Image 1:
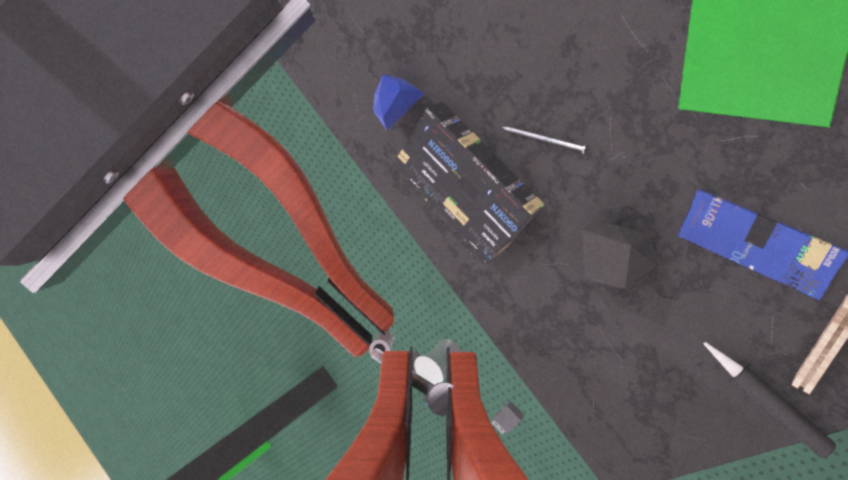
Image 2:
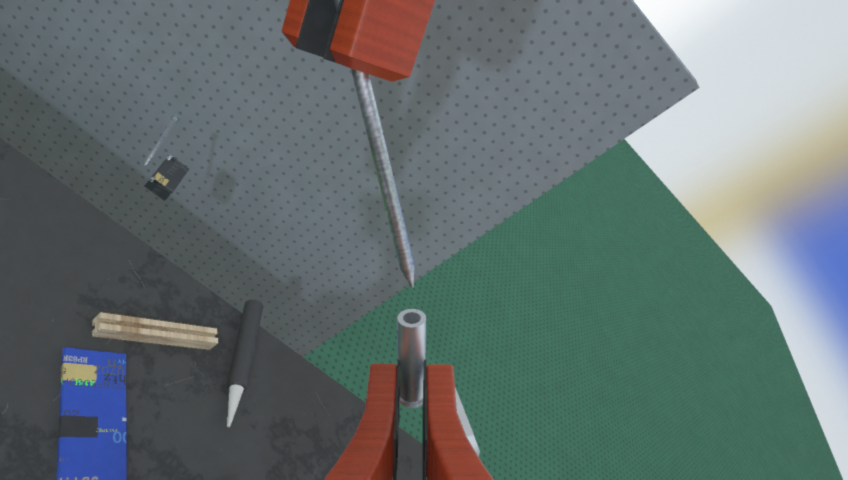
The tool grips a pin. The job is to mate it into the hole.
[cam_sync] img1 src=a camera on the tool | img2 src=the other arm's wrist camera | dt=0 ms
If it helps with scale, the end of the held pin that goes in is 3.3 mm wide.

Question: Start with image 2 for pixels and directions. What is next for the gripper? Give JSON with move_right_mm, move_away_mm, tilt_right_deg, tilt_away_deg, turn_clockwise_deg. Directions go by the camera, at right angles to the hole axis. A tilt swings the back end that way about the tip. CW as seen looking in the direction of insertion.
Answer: {"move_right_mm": -0.1, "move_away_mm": 1.7, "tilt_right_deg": 12, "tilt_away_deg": -14, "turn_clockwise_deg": 0}
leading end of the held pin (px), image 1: (372, 351)
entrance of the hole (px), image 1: (379, 349)
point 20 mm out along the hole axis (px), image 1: (374, 360)
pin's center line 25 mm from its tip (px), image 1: (393, 365)
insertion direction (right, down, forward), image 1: [0.01, 0.01, 1.00]
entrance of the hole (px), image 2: (411, 317)
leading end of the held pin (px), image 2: (412, 287)
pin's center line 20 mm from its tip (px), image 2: (391, 201)
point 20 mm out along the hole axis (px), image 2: (411, 245)
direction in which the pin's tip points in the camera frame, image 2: [0.21, 0.92, 0.33]
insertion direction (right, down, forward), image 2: [-0.01, 0.84, 0.54]
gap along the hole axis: 10.2 mm
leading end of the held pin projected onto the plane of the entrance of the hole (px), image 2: (412, 322)
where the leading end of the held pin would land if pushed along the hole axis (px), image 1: (375, 346)

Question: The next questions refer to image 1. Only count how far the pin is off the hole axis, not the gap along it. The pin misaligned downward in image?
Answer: No

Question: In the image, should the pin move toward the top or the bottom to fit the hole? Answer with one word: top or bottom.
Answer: bottom
